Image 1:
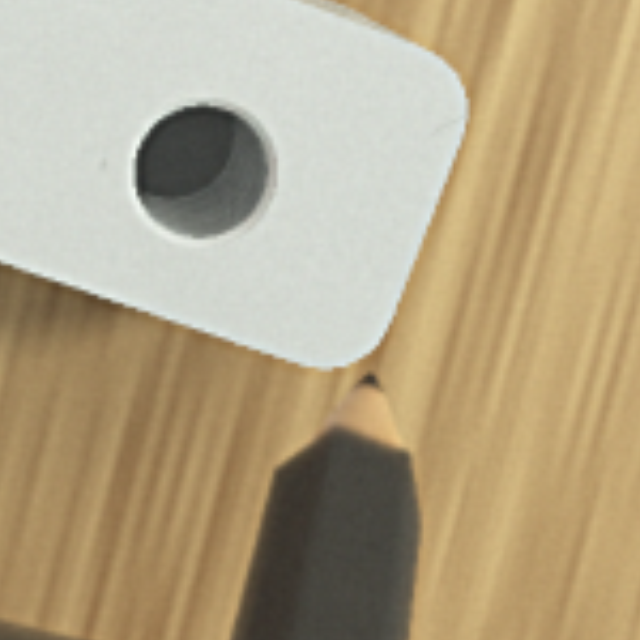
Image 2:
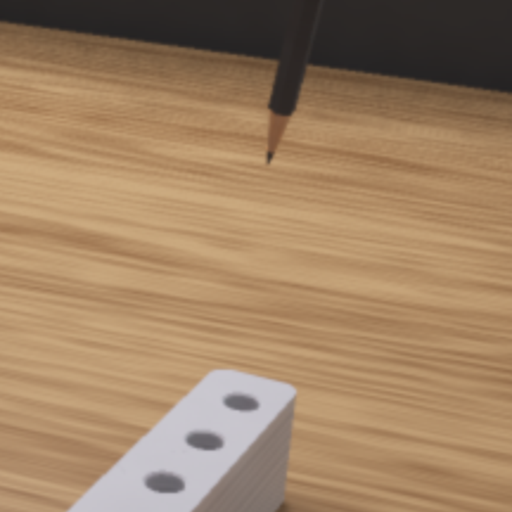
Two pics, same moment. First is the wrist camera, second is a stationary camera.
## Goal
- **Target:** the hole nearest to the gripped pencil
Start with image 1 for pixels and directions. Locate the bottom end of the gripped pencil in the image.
[369, 380]
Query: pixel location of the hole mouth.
[202, 173]
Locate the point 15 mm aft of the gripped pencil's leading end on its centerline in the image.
[350, 485]
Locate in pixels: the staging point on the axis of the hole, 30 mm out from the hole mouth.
[259, 242]
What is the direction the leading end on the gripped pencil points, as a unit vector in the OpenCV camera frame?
[0.00, -0.21, 0.98]
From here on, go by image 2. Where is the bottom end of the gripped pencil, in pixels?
[267, 163]
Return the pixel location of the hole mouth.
[241, 401]
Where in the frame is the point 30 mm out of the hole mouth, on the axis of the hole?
[252, 301]
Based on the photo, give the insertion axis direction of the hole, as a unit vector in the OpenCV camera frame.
[-0.05, 0.91, 0.40]
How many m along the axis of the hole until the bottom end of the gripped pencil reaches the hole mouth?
0.0690 m
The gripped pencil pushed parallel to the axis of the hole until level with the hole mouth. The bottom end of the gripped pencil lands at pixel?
[243, 401]
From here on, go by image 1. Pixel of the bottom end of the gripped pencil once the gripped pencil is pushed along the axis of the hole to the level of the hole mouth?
[204, 179]
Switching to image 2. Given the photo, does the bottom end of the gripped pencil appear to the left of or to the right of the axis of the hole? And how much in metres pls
0.0004 m right
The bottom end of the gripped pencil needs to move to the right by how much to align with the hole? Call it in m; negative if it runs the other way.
-0.0004
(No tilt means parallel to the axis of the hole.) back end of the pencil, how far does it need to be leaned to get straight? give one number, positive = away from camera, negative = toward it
+13°
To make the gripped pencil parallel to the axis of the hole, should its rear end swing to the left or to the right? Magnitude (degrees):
7° left
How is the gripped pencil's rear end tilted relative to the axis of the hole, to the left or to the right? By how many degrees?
7° right
